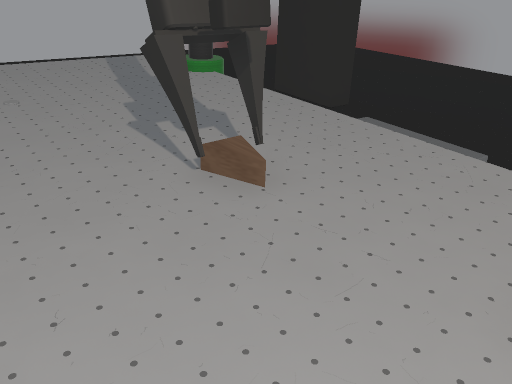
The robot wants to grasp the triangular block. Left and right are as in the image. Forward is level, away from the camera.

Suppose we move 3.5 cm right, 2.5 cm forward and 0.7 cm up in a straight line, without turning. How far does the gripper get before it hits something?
About 1.3 cm
